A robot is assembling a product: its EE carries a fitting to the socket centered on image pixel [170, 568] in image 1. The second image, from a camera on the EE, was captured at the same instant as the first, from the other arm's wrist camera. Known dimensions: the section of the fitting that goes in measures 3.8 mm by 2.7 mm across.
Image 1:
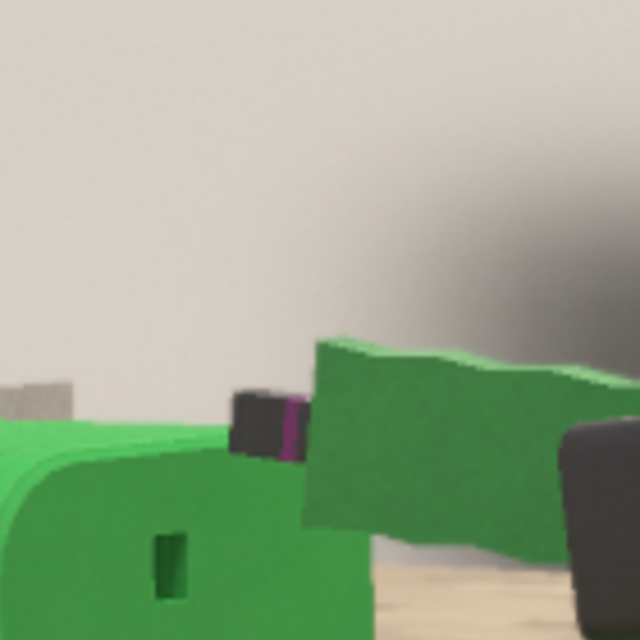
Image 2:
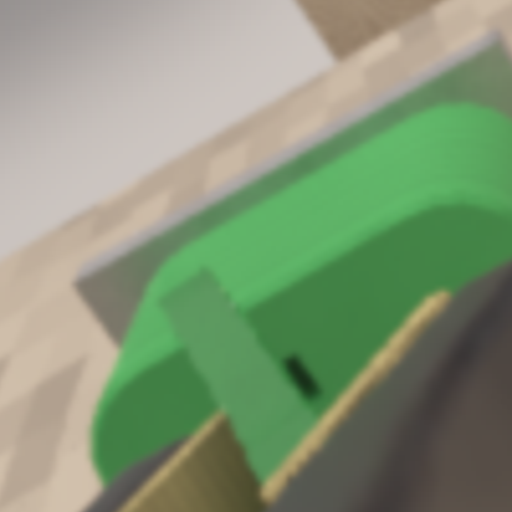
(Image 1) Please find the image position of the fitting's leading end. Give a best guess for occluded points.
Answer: x=238, y=420
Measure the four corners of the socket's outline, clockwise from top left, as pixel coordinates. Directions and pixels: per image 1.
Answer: x=152, y=536, x=186, y=531, x=188, y=599, x=155, y=605
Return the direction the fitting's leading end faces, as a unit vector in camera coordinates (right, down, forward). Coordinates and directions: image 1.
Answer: [-0.92, -0.16, 0.37]
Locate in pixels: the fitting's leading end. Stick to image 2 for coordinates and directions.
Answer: x=210, y=319
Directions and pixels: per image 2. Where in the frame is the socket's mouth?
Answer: x=292, y=385
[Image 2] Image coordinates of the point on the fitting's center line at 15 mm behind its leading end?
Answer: x=251, y=381
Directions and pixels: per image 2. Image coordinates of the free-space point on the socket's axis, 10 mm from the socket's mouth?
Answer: x=281, y=434
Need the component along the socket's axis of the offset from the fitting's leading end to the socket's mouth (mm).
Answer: 6
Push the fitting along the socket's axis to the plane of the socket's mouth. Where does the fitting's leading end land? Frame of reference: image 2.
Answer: x=220, y=293
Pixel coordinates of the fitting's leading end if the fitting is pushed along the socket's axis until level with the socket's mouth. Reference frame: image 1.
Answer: x=161, y=418
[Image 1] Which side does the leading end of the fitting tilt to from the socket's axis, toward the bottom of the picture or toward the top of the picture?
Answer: Up
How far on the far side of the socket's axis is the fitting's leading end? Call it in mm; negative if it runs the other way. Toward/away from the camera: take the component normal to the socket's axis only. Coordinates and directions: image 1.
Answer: -2
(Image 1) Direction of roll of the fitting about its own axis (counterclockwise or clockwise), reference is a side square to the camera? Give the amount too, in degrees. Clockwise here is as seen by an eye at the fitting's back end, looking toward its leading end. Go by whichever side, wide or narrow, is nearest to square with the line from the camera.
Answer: Hard to tell from this view: somewhere between 11 deg clockwise and 17 deg counterclockwise. I'd look again from closer, or from another side.
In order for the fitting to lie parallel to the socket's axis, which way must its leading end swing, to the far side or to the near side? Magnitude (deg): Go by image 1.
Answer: 16 deg to the far side
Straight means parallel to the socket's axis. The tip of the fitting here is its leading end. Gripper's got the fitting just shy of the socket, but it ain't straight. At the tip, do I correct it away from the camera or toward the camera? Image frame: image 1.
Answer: Away
